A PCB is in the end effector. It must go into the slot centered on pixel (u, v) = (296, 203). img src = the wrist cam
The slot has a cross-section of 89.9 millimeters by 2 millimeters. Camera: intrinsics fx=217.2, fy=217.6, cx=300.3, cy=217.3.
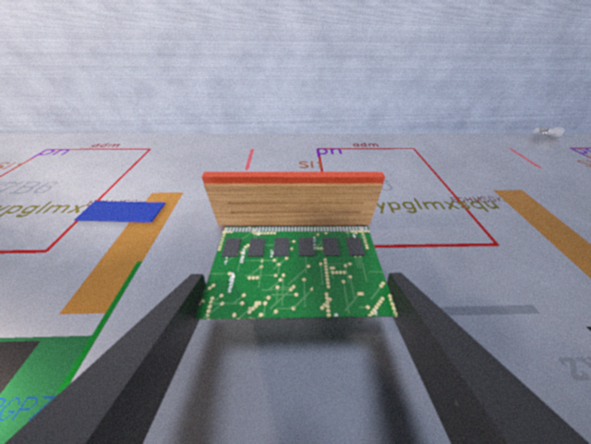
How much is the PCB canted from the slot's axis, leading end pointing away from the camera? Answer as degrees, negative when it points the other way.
0
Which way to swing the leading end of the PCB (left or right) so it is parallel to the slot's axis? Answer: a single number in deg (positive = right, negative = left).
0
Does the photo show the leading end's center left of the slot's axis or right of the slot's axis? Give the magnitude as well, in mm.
Right, 0.2 mm
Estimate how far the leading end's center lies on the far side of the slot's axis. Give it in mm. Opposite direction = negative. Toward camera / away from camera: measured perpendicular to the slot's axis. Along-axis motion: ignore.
+5.4
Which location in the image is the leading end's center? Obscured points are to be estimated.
(296, 227)
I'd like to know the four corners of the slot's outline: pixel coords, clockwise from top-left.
(231, 202), (360, 201), (360, 204), (231, 204)
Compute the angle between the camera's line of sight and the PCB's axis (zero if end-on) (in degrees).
46°
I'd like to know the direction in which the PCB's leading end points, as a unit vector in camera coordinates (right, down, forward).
[-0.02, -0.69, 0.72]
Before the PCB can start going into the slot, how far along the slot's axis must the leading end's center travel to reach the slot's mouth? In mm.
17.3 mm
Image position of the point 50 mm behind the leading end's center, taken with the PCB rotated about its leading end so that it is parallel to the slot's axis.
(296, 306)
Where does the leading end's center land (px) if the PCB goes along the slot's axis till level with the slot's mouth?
(296, 209)
